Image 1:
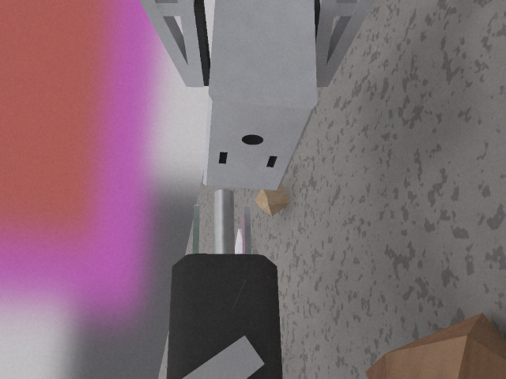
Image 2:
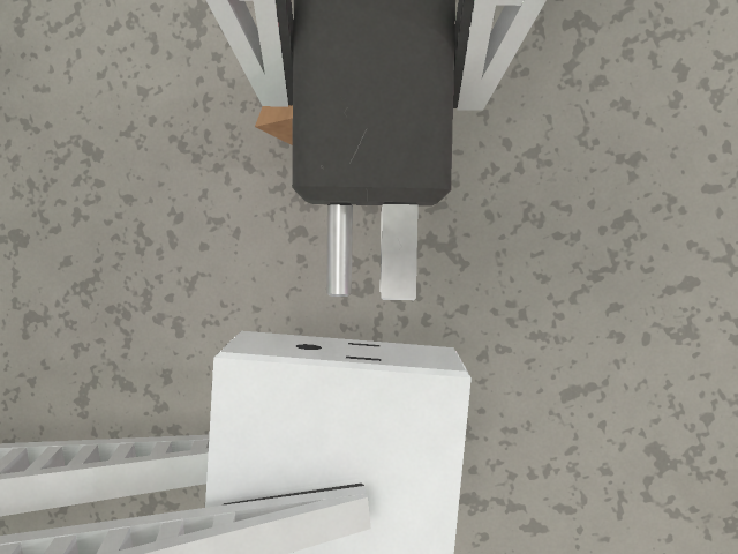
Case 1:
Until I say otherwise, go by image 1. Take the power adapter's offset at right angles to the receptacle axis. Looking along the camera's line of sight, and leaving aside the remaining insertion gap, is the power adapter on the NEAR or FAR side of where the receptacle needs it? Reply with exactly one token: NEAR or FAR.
FAR
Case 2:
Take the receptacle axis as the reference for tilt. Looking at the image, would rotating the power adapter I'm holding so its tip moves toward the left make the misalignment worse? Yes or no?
Yes
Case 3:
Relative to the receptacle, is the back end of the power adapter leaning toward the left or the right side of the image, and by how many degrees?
Toward the right side, 3 degrees
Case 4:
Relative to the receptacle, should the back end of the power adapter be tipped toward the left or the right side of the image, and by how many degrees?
Toward the left side, 3 degrees
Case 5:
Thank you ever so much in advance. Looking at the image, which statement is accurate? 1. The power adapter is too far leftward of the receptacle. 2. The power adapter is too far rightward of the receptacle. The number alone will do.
1
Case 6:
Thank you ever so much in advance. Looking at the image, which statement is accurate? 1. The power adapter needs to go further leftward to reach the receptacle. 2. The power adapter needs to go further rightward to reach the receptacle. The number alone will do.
2
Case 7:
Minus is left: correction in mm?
6.2 mm
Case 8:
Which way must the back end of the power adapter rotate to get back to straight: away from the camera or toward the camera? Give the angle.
Away from the camera, 4°
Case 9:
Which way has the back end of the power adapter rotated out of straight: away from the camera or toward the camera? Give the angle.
Toward the camera, 4°
